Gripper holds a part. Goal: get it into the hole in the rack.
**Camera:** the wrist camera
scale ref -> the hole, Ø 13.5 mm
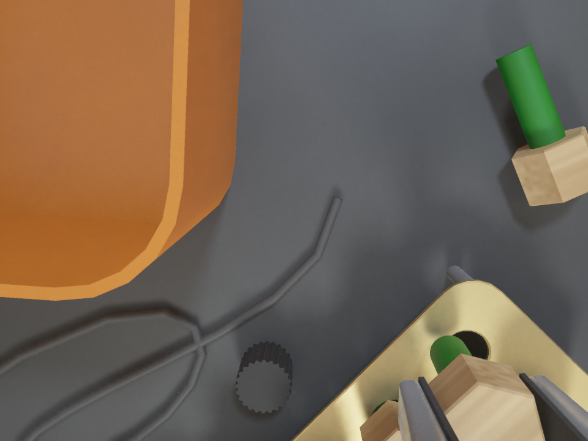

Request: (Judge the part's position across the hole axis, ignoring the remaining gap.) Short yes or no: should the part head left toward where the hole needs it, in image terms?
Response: No

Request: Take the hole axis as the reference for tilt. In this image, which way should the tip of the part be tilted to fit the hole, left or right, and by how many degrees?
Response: Left, 3 degrees

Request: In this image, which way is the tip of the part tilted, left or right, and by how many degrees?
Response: Right, 3 degrees

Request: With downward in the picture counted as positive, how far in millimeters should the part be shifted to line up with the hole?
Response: +2.8 mm
